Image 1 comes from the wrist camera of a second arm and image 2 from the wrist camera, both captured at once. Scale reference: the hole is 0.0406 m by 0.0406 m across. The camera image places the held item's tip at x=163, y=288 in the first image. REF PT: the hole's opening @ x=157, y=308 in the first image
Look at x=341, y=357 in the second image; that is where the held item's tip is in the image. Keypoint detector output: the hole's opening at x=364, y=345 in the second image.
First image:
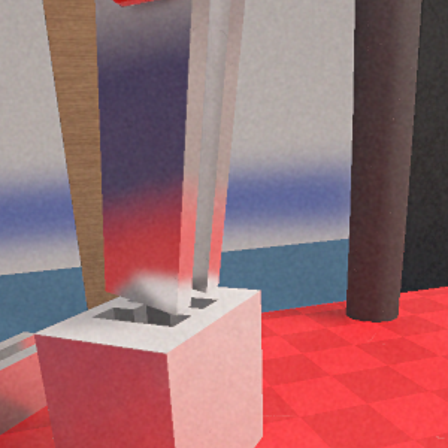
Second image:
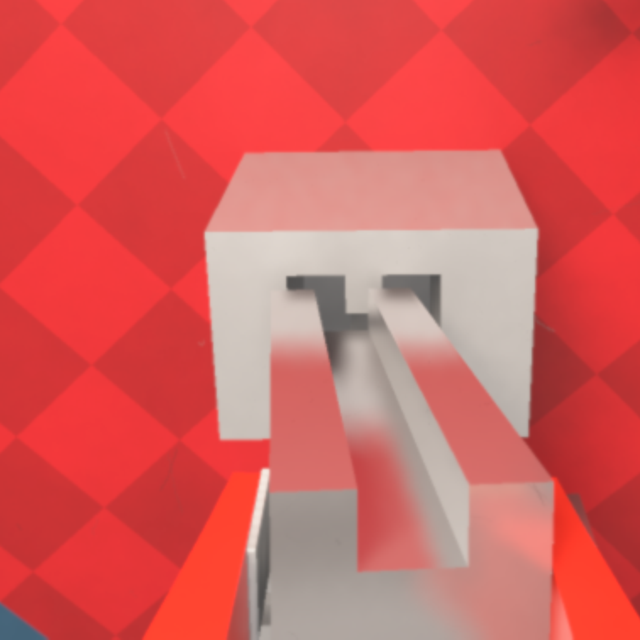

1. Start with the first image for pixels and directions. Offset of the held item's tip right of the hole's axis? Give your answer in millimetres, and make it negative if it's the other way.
+4
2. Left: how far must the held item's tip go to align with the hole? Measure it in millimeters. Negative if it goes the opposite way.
+4
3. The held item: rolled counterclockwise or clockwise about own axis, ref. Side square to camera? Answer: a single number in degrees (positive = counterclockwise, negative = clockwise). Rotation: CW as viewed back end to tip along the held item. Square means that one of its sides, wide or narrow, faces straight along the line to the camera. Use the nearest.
-32
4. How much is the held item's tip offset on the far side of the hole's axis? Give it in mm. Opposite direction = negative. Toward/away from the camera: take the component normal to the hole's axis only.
+5
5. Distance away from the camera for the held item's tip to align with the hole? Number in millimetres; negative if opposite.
-5
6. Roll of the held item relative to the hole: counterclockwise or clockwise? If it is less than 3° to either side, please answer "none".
none
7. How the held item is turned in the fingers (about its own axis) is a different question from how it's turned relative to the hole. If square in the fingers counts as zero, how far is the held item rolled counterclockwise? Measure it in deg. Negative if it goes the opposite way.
+1
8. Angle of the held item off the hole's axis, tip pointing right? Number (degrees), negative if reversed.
-6
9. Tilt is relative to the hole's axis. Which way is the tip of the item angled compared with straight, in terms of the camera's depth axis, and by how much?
Away from the camera, 12°
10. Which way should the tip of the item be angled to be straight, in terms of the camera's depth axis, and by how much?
Toward the camera, 12°
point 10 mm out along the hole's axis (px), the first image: x=155, y=285
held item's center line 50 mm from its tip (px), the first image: x=167, y=172
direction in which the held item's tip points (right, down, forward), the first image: [-0.08, 0.84, 0.53]
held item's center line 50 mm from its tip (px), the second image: x=357, y=419
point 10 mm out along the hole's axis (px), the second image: x=364, y=362
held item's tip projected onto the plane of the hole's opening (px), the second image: x=342, y=344
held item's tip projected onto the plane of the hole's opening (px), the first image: x=165, y=304
